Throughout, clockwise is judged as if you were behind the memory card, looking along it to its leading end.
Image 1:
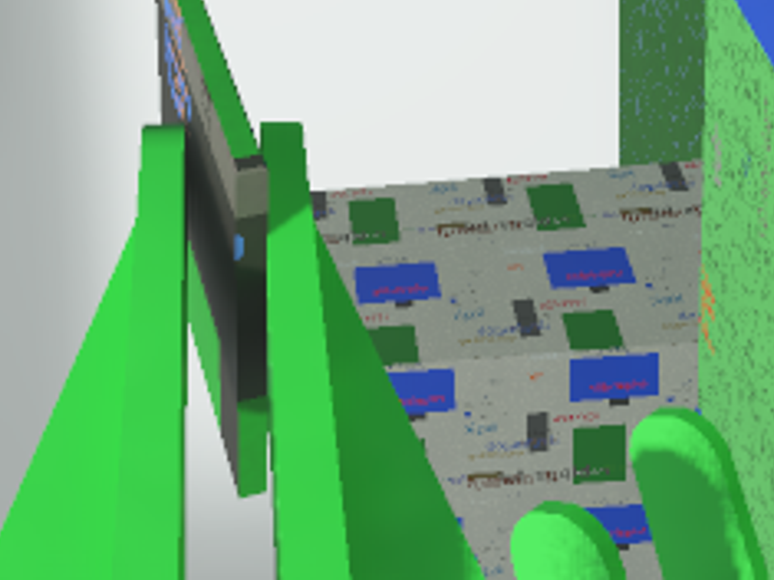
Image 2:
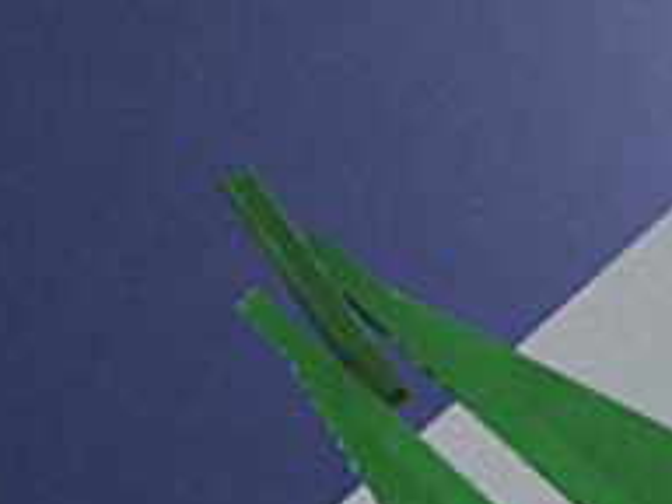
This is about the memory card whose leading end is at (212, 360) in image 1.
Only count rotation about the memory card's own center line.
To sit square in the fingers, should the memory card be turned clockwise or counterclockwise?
clockwise
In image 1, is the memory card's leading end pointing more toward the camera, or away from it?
away
